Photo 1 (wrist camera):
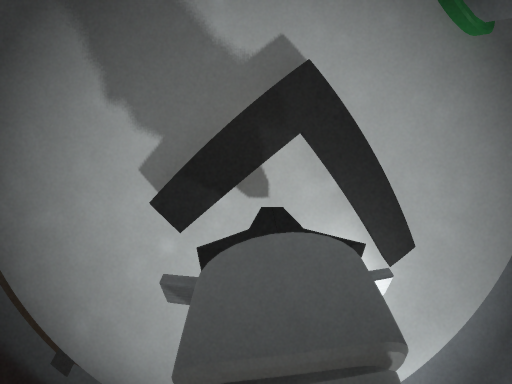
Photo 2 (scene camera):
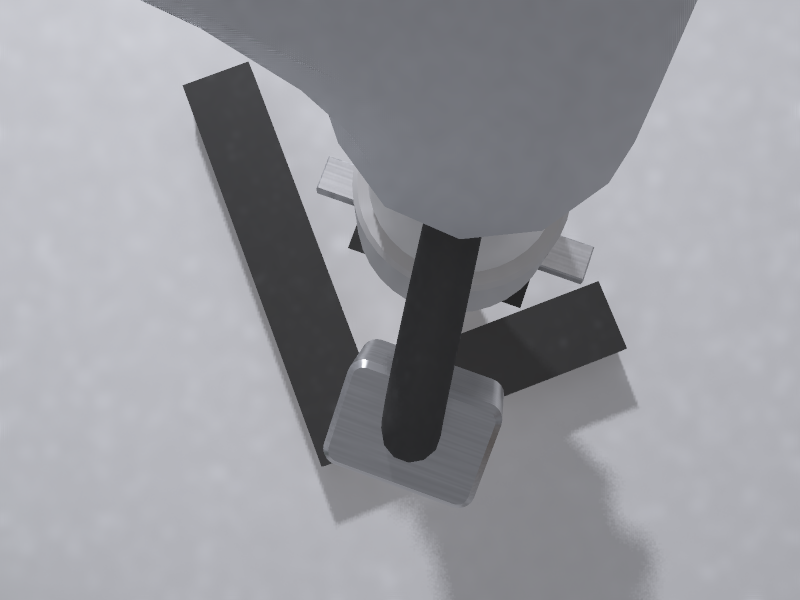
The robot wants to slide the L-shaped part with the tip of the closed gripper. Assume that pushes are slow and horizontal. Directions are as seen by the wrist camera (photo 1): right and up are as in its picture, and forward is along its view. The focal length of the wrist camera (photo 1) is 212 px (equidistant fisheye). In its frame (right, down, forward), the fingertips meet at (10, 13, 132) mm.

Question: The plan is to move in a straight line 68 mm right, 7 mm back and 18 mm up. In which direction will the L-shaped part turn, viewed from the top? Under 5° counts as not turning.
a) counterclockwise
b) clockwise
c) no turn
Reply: a
